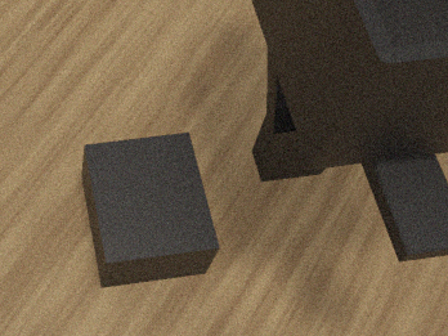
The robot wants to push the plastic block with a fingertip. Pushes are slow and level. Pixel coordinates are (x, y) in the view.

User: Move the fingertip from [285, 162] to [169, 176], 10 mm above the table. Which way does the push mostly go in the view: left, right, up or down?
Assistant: left

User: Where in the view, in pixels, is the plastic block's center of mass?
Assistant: [145, 209]

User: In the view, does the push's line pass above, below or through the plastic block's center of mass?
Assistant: Above it

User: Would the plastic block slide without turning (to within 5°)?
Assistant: No
